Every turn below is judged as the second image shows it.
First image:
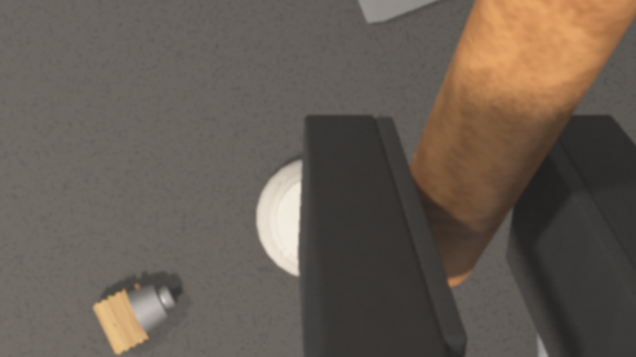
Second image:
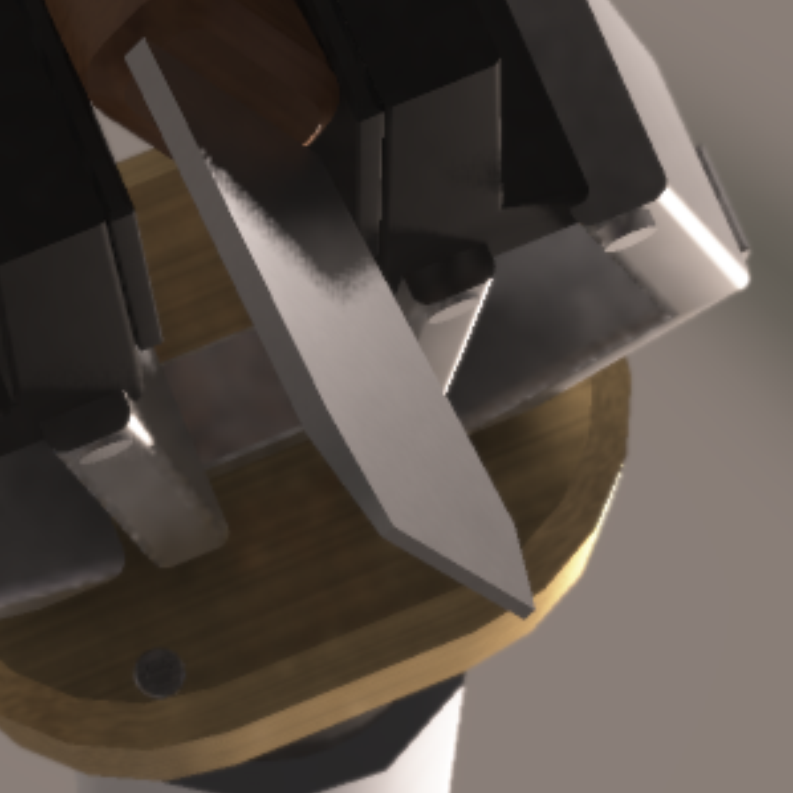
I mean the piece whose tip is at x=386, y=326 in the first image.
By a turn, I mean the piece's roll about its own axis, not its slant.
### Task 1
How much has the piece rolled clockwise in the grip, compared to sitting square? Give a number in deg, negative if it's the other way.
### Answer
-30
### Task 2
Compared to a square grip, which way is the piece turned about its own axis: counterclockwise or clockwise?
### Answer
counterclockwise
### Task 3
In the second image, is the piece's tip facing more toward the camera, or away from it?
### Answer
toward
